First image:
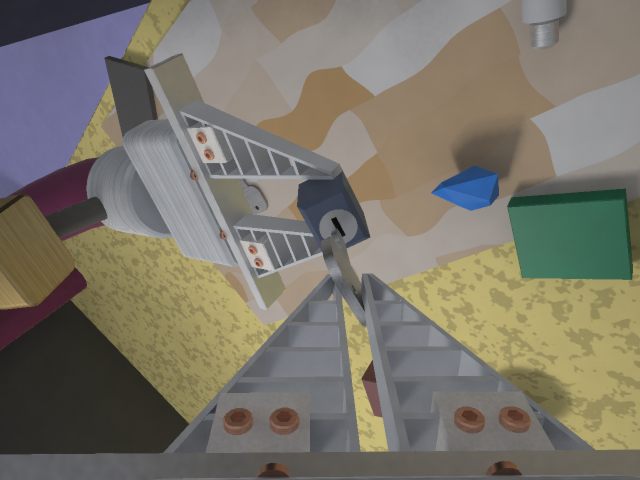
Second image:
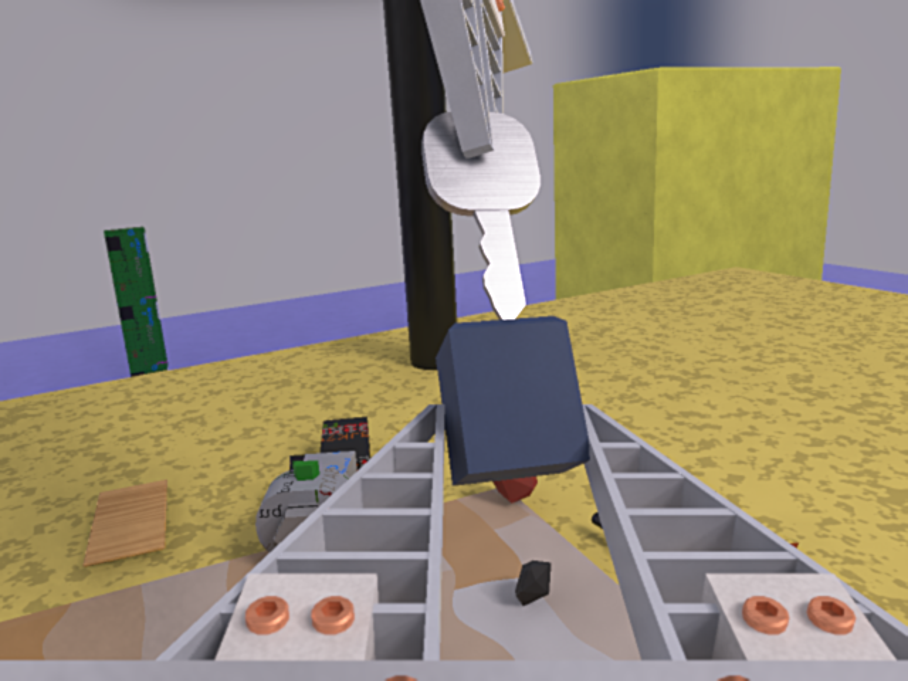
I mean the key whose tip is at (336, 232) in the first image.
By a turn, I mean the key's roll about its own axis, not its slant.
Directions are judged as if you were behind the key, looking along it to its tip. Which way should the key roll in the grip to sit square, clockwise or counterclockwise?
Clockwise

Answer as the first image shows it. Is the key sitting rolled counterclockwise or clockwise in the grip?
Counterclockwise

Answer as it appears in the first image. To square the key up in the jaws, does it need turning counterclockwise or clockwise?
Clockwise

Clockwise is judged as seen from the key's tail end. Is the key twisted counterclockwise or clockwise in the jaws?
Counterclockwise

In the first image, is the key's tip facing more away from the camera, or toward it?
Away
